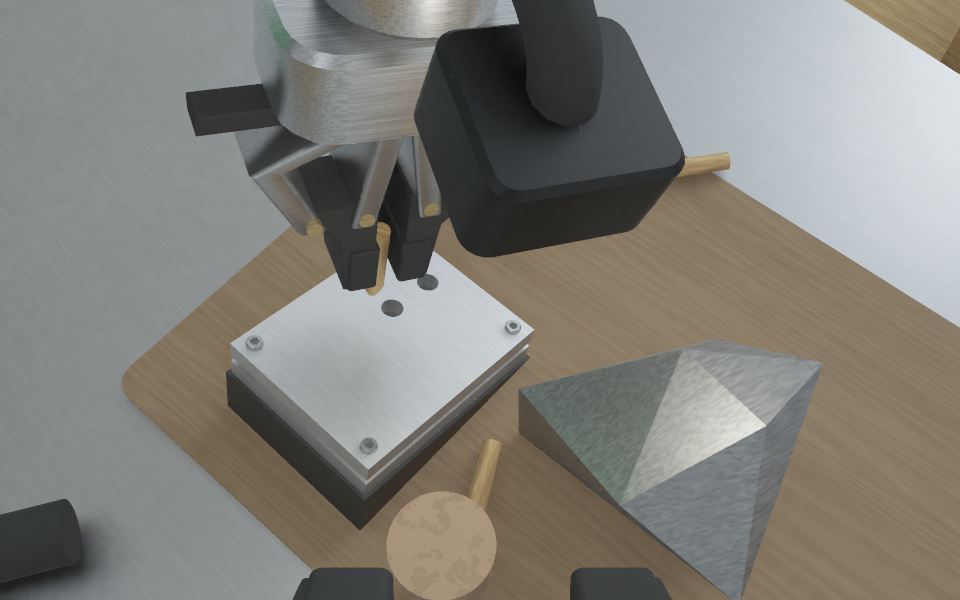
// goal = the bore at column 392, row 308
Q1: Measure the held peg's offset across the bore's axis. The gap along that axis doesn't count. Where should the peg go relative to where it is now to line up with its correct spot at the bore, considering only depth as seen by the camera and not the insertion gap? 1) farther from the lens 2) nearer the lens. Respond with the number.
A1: 1
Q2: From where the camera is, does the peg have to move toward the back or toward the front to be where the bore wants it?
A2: back
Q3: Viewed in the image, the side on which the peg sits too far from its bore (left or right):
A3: Left
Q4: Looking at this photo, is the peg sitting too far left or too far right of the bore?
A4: It's sitting too far left.
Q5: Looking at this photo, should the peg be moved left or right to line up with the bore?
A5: It should be moved right.
